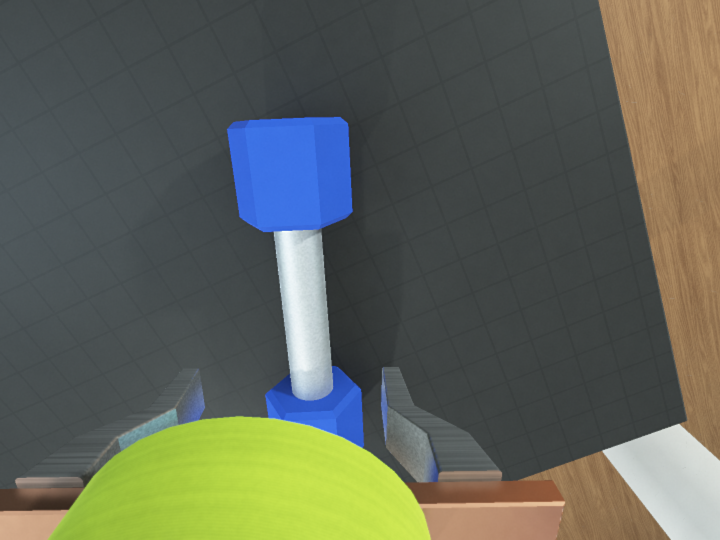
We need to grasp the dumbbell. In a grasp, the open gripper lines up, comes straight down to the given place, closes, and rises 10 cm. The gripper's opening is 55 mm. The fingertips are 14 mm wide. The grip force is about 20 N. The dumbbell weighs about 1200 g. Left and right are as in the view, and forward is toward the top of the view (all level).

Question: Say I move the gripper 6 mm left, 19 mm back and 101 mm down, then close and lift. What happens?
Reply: It's held firmly, and lifts cleanly.
